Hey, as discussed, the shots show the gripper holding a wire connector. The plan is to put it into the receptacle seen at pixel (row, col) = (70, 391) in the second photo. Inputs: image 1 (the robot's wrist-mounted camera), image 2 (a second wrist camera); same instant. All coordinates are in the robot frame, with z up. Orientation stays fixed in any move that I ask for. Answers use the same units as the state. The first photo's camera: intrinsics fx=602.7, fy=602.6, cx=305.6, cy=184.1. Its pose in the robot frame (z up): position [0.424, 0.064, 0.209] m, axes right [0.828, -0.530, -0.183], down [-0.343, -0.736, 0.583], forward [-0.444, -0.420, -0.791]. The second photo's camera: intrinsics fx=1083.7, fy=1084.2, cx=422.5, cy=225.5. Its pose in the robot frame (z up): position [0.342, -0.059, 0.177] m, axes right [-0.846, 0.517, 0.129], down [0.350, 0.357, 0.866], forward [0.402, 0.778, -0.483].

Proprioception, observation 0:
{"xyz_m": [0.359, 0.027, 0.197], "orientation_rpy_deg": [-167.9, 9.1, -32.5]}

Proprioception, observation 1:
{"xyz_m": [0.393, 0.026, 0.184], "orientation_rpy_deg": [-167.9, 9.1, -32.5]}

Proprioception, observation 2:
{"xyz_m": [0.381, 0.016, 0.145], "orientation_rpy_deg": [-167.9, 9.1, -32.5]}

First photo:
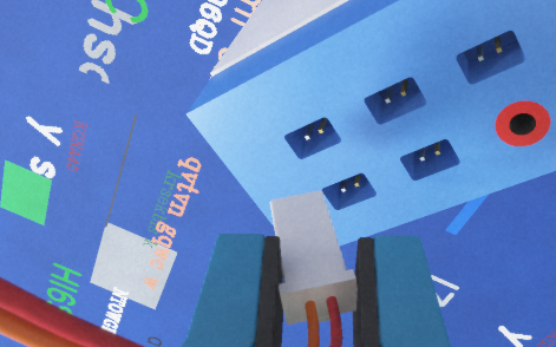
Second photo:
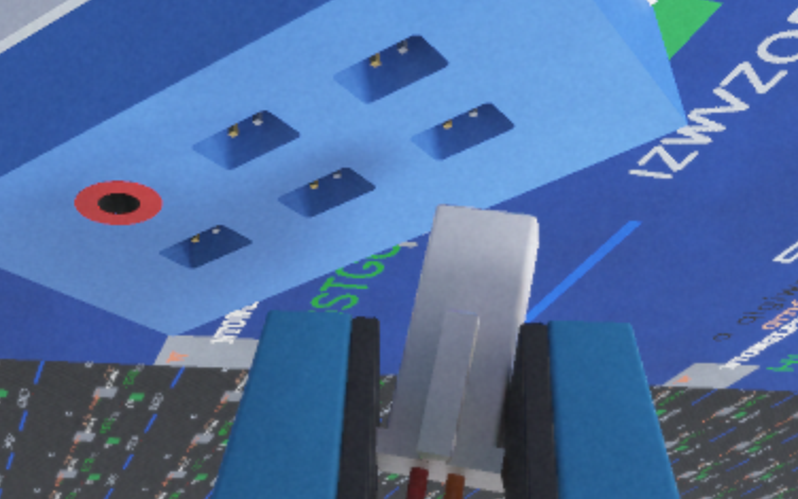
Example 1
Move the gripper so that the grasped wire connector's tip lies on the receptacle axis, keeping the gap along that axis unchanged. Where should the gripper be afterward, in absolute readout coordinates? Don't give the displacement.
[0.384, 0.007, 0.145]
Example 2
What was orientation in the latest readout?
[-167.9, 9.1, -32.5]
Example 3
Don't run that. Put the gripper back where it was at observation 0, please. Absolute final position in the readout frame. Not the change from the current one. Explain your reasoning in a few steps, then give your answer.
Now at [0.381, 0.016, 0.145]
Move by [-0.022, 0.011, 0.052]
x: 0.381 - 0.022 = 0.359
y: 0.016 + 0.011 = 0.027
z: 0.145 + 0.052 = 0.197
Final answer: [0.359, 0.027, 0.197]
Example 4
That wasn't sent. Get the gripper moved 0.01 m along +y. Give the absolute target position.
[0.381, 0.026, 0.145]
